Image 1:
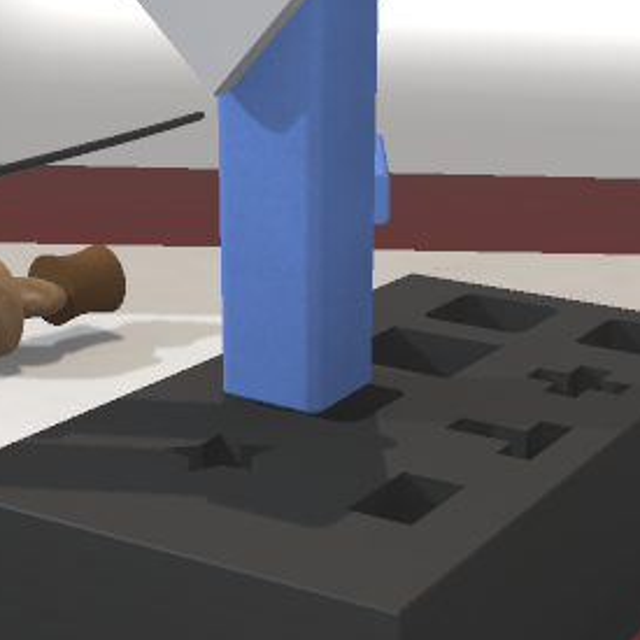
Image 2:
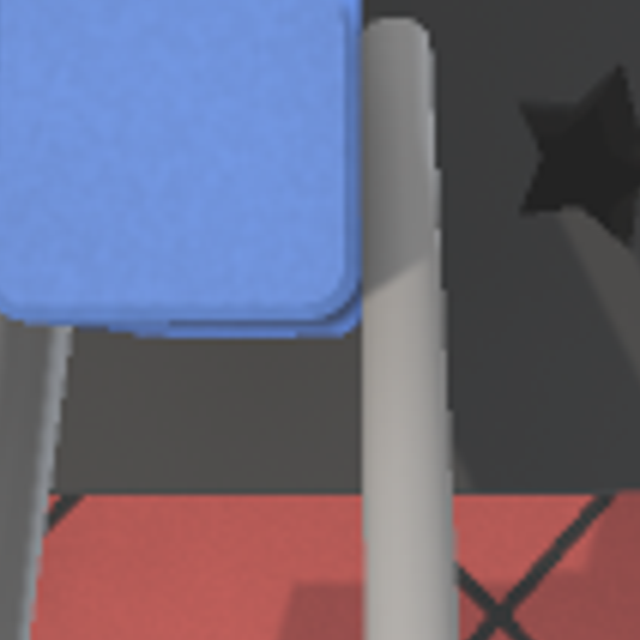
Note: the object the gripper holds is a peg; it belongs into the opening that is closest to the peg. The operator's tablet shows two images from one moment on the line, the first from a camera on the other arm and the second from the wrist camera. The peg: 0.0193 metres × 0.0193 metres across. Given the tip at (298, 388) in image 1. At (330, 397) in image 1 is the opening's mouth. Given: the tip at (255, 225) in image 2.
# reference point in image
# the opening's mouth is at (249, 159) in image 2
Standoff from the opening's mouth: 0.7 mm
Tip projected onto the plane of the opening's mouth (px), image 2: (256, 226)
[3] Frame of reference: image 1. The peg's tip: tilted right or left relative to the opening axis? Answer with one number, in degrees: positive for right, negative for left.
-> 0
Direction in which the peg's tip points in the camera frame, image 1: [-0.03, 0.92, 0.39]
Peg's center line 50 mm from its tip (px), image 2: (222, 186)
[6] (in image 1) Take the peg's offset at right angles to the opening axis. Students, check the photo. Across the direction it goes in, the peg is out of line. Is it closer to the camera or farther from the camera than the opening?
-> Farther
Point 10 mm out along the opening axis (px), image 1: (331, 339)
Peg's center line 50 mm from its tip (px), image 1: (298, 87)
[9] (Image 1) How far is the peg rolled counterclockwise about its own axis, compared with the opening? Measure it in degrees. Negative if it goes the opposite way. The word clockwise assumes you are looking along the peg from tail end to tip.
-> 0
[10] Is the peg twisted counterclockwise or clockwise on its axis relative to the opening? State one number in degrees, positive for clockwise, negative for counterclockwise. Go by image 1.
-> 0
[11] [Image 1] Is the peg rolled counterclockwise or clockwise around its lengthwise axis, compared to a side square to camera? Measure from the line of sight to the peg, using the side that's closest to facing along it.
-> Clockwise
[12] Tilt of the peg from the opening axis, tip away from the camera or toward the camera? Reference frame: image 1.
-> Away
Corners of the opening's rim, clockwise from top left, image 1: (247, 402), (311, 371), (410, 391), (351, 425)
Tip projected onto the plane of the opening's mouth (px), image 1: (298, 391)
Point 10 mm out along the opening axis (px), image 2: (238, 152)
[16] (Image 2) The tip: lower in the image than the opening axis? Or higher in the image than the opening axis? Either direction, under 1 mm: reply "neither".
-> Lower
